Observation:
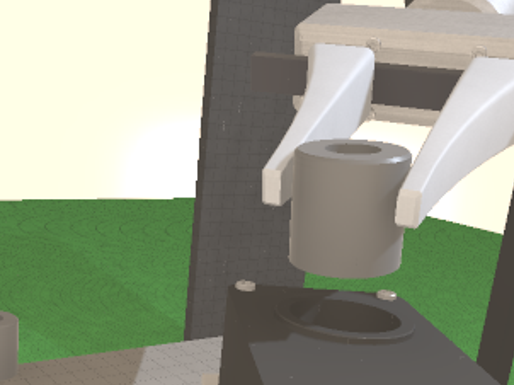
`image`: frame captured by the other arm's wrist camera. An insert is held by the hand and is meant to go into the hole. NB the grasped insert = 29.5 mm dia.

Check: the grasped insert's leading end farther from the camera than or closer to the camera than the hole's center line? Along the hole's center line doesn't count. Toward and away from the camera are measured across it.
Farther

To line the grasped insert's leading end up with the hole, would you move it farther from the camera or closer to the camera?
Closer

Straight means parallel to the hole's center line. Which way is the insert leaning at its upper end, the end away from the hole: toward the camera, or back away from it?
Toward the camera

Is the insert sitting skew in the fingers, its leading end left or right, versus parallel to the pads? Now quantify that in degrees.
2.6° right

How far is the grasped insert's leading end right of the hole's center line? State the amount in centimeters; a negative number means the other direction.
-0.23

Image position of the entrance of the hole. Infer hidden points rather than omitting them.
x=344, y=314

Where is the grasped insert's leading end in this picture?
x=344, y=259

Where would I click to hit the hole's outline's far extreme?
x=346, y=300

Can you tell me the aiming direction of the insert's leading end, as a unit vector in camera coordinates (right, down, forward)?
[-0.01, 0.91, 0.42]

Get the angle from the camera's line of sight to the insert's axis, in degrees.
71.8

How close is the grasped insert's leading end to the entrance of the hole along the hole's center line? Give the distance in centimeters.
1.40 cm

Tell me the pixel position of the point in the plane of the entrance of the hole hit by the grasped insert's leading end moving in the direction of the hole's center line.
x=336, y=309
